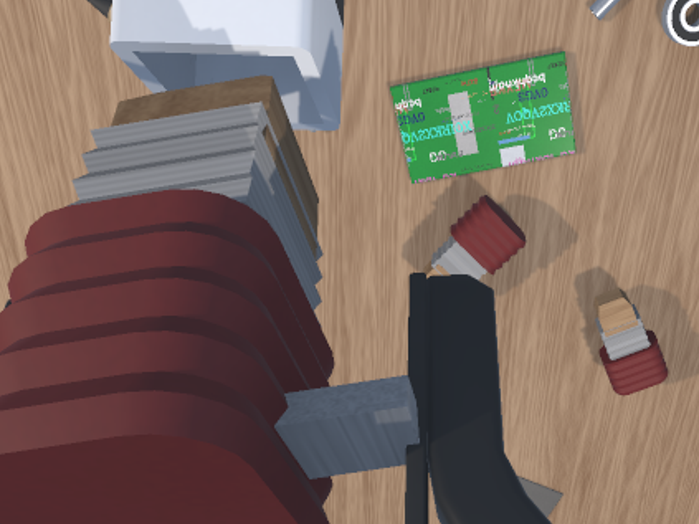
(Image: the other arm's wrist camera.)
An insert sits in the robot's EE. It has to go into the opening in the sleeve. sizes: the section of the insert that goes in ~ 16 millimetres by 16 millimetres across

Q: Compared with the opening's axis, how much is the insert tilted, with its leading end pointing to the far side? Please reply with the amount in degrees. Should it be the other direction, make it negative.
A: 32.5
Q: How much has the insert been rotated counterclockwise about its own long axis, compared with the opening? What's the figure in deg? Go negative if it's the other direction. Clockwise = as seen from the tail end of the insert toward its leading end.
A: 6.4
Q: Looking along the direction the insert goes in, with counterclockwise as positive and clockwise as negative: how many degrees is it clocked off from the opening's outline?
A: 6.4°
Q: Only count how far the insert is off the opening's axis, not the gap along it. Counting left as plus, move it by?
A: -1 mm
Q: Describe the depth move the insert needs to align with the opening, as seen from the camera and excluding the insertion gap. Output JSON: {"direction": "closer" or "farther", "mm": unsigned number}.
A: {"direction": "farther", "mm": 2}
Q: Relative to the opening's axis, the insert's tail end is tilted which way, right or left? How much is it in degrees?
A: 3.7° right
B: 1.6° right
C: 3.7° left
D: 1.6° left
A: C
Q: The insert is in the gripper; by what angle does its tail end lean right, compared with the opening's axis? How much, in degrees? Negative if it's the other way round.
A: -3.7
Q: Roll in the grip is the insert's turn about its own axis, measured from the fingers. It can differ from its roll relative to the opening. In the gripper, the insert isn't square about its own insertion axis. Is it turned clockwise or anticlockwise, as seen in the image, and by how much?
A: anticlockwise, 6.2°
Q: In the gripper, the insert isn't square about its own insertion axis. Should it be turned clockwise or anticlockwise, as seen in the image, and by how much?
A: clockwise, 6.2°
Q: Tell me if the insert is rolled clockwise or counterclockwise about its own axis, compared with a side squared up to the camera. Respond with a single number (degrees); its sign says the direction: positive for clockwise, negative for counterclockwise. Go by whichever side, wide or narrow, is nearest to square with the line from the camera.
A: -29.4
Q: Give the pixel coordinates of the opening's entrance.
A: (238, 91)
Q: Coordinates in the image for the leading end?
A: (231, 128)
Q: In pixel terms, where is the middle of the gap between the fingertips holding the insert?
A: (259, 291)
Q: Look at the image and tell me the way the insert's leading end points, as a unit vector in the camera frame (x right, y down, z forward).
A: [-0.11, -0.81, 0.58]
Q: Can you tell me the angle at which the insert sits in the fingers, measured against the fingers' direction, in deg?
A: 5.8
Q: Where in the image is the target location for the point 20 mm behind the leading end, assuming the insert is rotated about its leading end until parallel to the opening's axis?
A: (223, 301)
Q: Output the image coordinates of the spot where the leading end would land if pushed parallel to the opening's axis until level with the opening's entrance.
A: (233, 83)
